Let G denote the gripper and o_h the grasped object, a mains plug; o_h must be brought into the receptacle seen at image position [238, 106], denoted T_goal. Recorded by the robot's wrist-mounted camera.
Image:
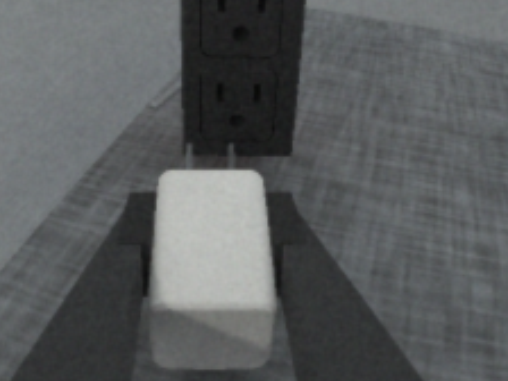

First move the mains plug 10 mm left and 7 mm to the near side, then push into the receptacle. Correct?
Not yet. That move goes the wrong way. Swing the mains plug's rear end 5 deg to the near side, pivoting on its tip. Move the mains plug 10 mm right and 7 mm to the near side. Then guide it straight in.
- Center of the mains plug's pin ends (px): (209, 163)
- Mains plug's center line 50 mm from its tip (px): (211, 290)
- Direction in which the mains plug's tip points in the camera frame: [0.01, -0.62, 0.78]
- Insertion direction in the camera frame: [0.03, -0.55, 0.83]
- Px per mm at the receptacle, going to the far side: 2.6
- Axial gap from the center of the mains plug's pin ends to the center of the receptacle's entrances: 24 mm
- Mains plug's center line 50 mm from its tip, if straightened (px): (207, 279)
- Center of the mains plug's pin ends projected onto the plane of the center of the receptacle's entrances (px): (210, 125)
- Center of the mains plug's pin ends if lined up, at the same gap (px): (240, 143)
